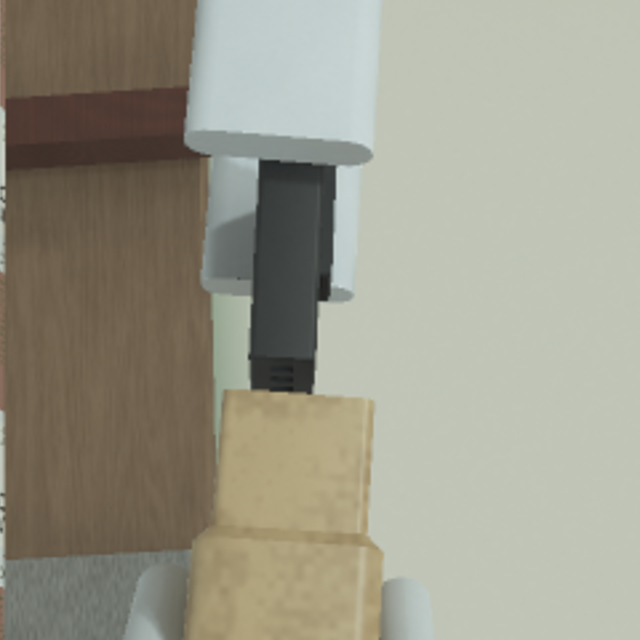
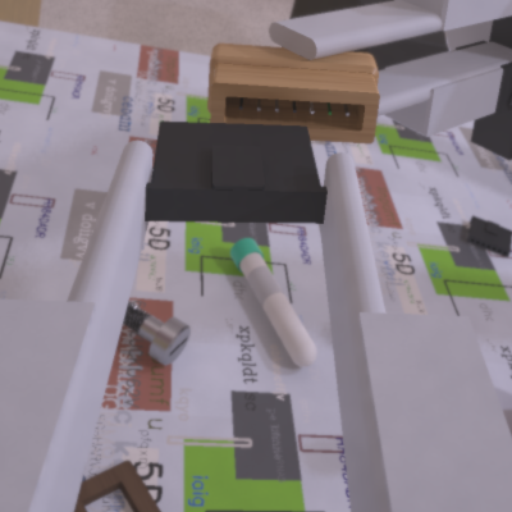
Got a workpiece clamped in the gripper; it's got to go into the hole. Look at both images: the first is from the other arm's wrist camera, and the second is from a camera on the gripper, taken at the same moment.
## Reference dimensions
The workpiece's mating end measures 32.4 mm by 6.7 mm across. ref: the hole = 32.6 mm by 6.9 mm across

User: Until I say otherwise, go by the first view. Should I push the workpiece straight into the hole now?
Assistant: No. Swing the workpiece's rear end 4 degrees further from the camera, pivoting on its leading end. Shift the workpiece 2 mm to the right and 14 mm nearer to the camera. Then slide it straight in.
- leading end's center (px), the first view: [281, 398]
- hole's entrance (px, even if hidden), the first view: [295, 452]
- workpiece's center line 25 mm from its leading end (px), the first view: [292, 182]
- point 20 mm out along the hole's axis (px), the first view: [308, 264]
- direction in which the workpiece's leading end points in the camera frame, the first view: [-0.02, 0.97, -0.24]
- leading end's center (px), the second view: [233, 136]
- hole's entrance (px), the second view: [294, 114]
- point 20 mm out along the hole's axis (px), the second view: [297, 154]
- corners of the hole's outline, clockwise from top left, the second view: [225, 96], [365, 104], [362, 131], [223, 123]
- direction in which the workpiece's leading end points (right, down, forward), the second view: [-0.14, -0.40, 0.91]
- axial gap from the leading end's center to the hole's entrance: 10 mm
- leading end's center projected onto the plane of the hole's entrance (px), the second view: [235, 117]
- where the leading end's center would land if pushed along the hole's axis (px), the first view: [275, 484]
